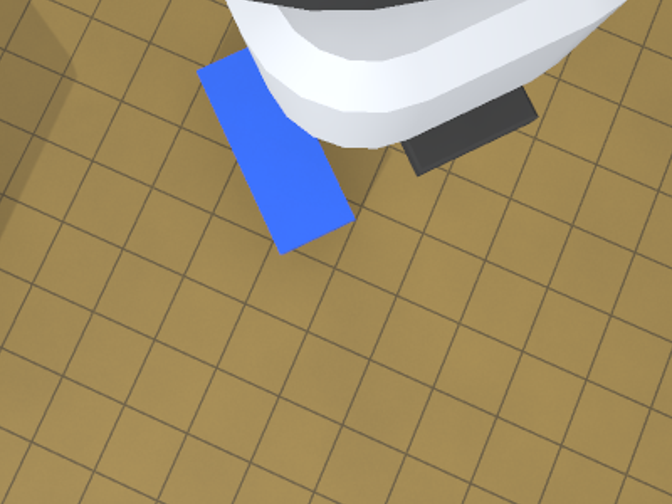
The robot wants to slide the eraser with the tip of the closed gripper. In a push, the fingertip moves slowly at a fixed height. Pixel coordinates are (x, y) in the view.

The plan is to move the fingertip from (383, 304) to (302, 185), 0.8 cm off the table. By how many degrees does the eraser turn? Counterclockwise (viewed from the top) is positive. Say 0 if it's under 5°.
0
